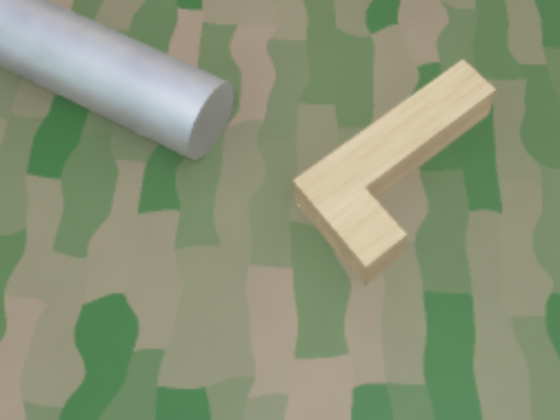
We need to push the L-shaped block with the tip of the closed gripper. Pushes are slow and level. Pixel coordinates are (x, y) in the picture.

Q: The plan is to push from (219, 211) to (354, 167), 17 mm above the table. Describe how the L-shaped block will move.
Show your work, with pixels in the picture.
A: In the picture, it goes mostly right.
The center of mass is at (390, 163). Projected to the push's height, it's at (391, 157).
The push's line passes through the center of mass.
Pushing right, through the center of mass, slides it with almost no turn.
Answer: It slides along with almost no turn.
